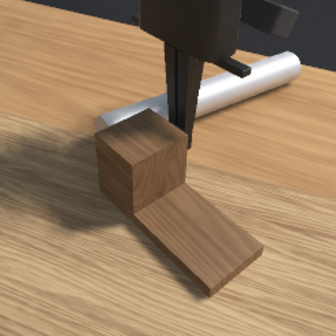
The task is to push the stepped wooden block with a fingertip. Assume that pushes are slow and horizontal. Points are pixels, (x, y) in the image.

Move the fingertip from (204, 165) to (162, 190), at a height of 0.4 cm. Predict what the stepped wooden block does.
It slides along with almost no turn.
